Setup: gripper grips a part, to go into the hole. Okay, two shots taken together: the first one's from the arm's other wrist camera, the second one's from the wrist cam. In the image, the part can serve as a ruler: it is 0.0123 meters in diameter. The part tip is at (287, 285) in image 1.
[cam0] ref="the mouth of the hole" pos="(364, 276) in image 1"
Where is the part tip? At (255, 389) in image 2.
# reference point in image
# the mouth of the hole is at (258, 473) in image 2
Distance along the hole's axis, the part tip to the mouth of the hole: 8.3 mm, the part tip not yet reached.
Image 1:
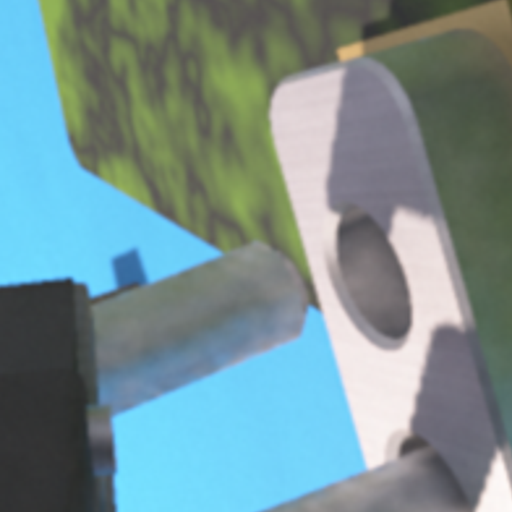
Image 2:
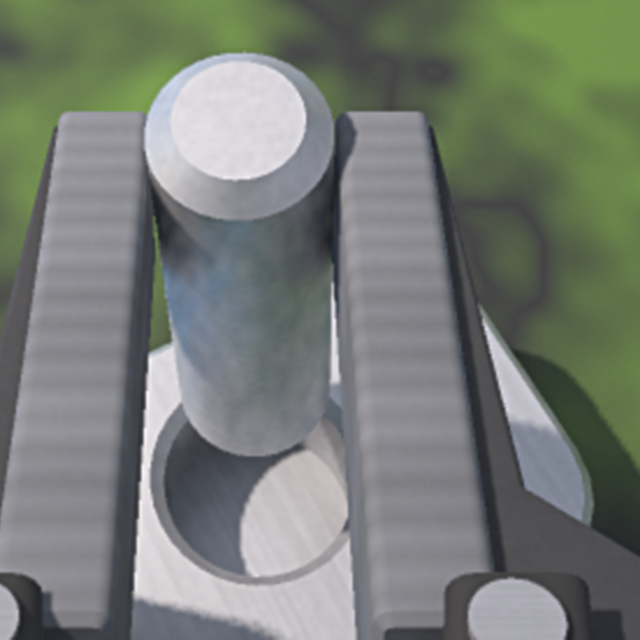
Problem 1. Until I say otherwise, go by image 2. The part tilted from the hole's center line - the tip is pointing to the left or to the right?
right
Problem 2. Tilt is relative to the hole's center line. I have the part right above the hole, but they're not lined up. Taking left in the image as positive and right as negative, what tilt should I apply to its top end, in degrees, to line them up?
-2°
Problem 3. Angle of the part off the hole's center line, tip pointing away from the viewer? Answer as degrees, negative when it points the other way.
3
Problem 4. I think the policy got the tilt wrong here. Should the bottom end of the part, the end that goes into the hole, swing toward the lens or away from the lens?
toward
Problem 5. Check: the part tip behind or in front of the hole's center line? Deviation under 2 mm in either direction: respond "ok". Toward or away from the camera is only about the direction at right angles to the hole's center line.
behind
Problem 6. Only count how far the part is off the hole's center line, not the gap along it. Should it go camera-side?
Yes.
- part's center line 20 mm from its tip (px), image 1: (136, 346)
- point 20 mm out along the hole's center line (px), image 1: (211, 328)
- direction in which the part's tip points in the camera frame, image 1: [0.91, -0.31, 0.27]
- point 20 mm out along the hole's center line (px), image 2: (260, 361)
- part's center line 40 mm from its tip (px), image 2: (239, 138)
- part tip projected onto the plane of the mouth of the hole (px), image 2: (255, 434)
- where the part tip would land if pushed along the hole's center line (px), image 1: (348, 264)
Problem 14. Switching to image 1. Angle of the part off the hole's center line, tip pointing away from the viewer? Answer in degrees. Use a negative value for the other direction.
1
